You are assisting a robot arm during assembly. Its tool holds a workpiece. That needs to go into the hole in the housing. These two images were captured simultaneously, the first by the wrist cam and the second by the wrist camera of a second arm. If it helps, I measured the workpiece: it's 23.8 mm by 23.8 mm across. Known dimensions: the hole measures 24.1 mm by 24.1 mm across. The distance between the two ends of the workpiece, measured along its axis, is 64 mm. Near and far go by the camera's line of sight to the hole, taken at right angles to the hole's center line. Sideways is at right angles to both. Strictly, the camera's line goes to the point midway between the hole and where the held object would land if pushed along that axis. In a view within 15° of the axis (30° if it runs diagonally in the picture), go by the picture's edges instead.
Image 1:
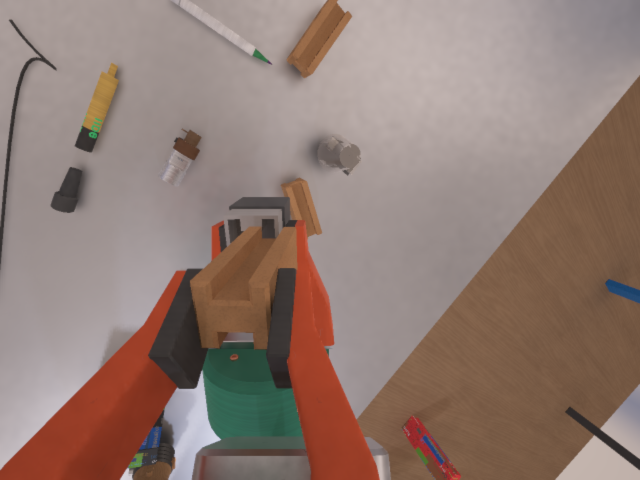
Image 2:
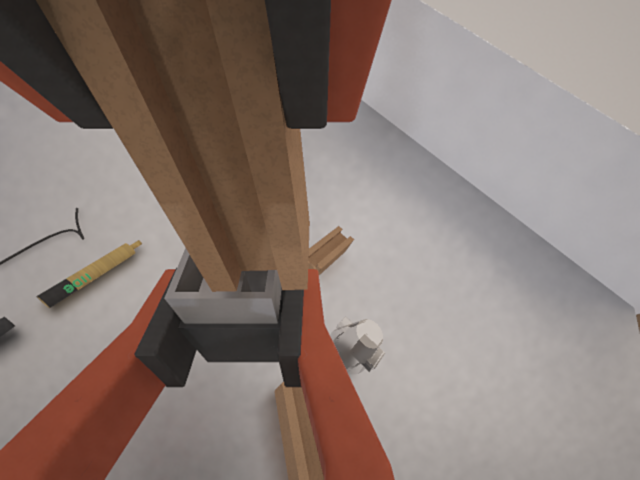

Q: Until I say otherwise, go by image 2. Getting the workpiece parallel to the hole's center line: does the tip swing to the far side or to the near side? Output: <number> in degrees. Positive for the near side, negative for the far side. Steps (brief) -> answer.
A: If it were straight, the workpiece would be seen about 40° from end-on
It's seen about 41° from end-on
Its tail end leans 41 - 40 = 1° to the far side, so its tip points to the near side
Answer: -1
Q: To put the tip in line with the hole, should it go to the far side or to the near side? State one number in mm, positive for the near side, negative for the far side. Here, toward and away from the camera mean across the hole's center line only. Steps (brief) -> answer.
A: Image 2: tip at (266, 256), hole at (229, 256)
Image 1: tip at (274, 248), hole at (252, 241)
Let g be the gap along the axis, d the offset away from image 2's camera, and s the offset to the right in image 2
s ≈ 9.9 mm
In image 2 it looks -3.6 mm out along the axis: 0.67 g + 0.74 d - 0.06 s = -3.6
In image 1 it looks -3.1 mm out along the axis: 0.39 g - 0.47 d - 0.79 s = -3.1
Solving: g = 3.4 mm, d = -7.2 mm
Answer: -7.2
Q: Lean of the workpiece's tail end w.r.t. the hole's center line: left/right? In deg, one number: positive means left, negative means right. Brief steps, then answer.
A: Tip at (266, 256)
50 mm back along its center line: (204, 44)
If it were straight, that would be at (218, 45)
The difference has a component of 13.0 px left
At about 6.92 px/mm, that's 13.0 / 6.92 = 1.9 mm
Its tail end leans asin(1.9 / 50) = 2° that way, so its tip points right
Answer: +2
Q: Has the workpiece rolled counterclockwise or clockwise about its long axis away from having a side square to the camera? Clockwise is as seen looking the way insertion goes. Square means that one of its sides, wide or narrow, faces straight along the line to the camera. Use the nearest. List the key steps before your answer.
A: Across its tip, its midline runs from (228, 257) to (304, 255)
Square to the camera, that would run from (228, 267) to (303, 245)
So it's rolled about 20° clockwise
Answer: clockwise
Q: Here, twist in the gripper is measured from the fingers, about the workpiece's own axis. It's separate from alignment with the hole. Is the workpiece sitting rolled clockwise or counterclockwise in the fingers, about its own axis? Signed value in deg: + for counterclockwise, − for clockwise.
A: 0
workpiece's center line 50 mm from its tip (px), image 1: (245, 296)
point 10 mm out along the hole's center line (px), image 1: (248, 247)
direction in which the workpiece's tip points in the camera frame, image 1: [0.05, -0.31, 0.95]
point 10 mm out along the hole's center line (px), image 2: (220, 233)
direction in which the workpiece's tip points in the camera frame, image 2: [0.05, 0.68, 0.73]
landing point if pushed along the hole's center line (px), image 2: (268, 263)
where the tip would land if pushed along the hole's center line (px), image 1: (275, 246)
